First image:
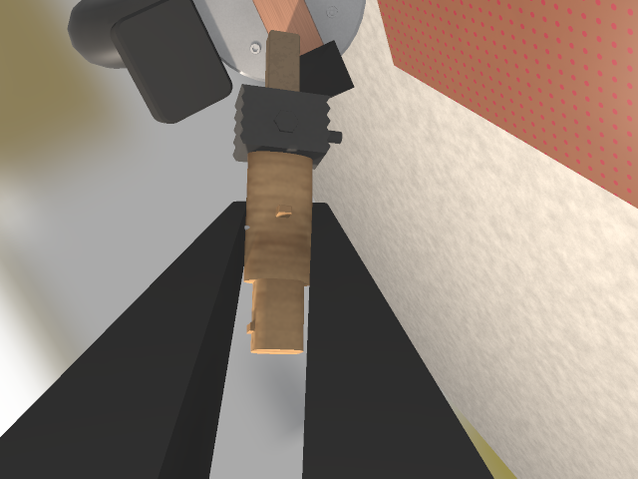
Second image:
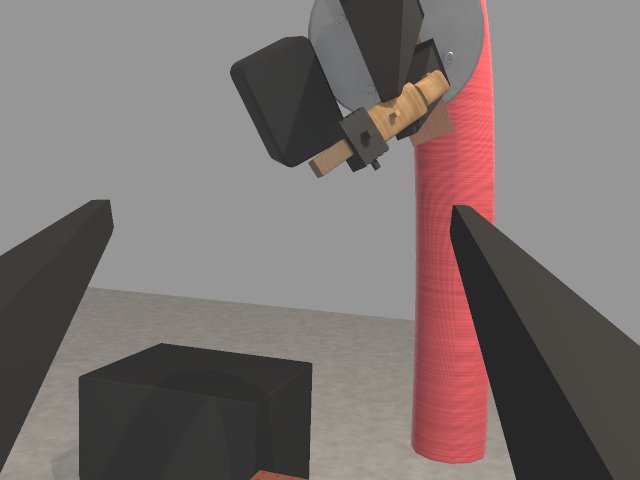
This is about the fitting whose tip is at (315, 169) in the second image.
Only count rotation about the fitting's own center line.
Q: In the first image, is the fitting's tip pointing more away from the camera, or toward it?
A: Away
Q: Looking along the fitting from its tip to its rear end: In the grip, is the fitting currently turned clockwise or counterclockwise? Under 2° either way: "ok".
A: Counterclockwise
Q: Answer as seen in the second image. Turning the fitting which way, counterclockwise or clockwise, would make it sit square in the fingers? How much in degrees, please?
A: Clockwise, 15°
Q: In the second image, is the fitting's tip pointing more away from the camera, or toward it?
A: Toward
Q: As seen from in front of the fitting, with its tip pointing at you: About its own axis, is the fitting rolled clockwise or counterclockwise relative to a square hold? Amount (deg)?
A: Counterclockwise, 15°
